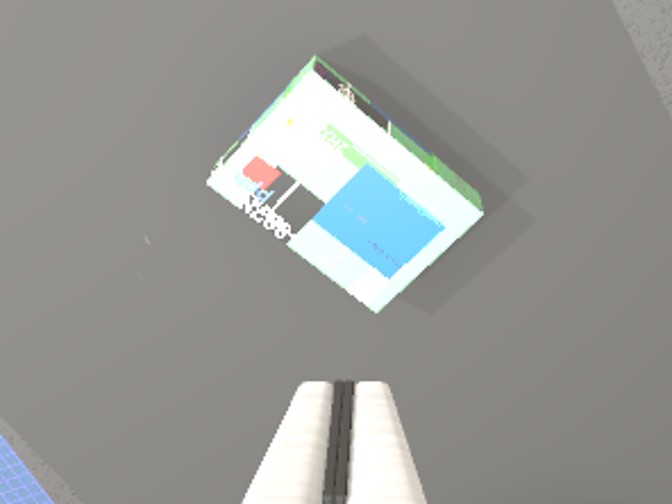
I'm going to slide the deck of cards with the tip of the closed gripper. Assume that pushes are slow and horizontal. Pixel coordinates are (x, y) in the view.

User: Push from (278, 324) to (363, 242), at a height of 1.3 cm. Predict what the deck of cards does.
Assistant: It slides, and turns counterclockwise by about 25° (seen from above).
